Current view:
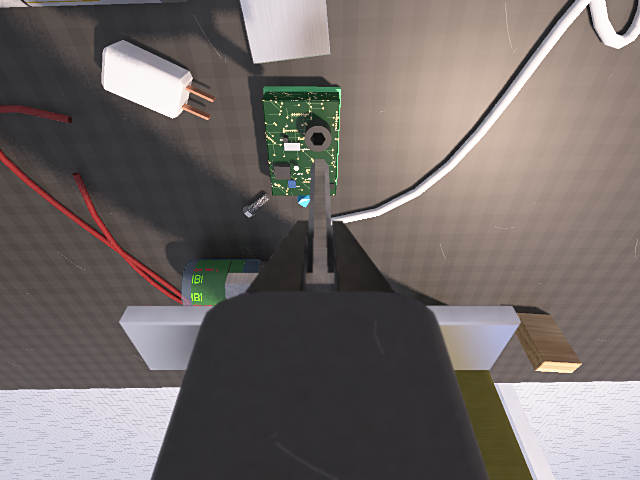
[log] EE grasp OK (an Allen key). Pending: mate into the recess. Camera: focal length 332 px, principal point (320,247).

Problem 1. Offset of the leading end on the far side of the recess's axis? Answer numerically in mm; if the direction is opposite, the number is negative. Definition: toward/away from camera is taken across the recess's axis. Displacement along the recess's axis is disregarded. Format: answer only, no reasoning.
-4
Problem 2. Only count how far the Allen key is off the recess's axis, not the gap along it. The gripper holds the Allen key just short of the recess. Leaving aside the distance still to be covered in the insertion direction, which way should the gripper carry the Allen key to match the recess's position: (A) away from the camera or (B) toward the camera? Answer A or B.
A
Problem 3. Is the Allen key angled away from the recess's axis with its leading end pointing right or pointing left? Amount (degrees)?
0 degrees
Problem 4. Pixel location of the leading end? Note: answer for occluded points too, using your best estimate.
(319,165)
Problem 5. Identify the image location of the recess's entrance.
(317,139)
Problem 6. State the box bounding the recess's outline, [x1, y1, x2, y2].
[310, 132, 325, 145]
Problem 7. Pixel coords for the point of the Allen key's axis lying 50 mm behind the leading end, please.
(320,223)
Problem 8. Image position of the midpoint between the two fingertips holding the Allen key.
(320,230)
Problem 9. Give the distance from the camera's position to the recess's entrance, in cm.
21.8 cm
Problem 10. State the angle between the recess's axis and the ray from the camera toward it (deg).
23 degrees
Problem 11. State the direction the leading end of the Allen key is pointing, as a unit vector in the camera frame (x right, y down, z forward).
[0.00, -0.65, 0.76]
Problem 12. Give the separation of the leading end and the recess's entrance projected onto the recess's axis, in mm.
43 mm
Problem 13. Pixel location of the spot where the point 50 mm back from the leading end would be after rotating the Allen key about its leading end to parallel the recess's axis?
(319,224)
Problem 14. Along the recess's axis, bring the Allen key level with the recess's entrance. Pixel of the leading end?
(319,133)
